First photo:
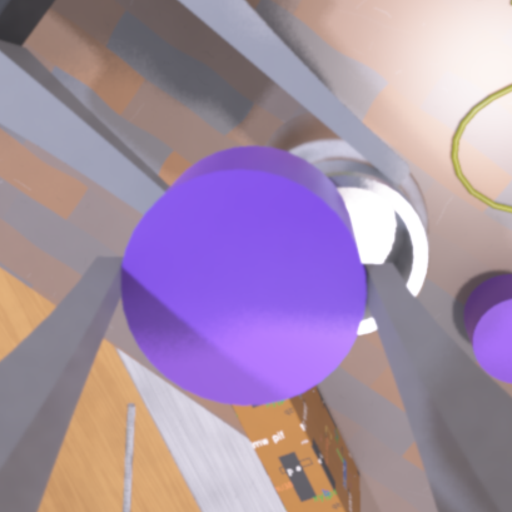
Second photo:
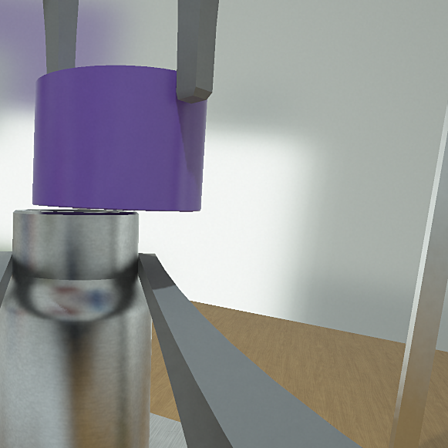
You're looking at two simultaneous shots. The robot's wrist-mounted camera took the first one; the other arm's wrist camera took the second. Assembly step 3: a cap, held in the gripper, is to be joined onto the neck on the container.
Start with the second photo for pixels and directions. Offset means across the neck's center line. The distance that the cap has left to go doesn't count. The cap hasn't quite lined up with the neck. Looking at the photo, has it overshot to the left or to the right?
It has overshot to the right.
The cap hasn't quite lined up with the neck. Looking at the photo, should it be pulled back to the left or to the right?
It should be pulled back to the left.
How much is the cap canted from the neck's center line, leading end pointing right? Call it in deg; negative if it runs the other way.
-1
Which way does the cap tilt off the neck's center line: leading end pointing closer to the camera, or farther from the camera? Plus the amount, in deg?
0°
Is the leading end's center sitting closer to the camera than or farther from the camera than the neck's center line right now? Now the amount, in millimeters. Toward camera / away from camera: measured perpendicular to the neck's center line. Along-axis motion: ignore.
Closer, 16 mm
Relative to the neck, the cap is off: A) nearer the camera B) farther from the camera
A
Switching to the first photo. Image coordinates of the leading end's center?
(253, 246)
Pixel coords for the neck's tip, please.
(342, 257)
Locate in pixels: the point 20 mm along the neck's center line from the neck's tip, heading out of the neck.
(349, 284)
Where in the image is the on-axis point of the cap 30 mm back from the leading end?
(241, 289)
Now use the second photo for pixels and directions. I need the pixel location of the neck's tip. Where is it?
(75, 210)
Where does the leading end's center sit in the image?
(115, 207)
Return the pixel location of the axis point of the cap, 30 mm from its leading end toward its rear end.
(120, 91)
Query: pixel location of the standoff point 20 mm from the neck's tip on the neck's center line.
(76, 142)
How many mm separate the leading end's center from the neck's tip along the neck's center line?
1 mm
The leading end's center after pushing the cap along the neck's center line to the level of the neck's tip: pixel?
(115, 212)
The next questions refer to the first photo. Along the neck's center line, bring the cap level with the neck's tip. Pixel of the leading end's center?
(253, 244)
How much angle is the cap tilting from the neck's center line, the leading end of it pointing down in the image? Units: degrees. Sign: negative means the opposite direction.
-1
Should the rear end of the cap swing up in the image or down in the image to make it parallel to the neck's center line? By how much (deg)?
Up, 1°
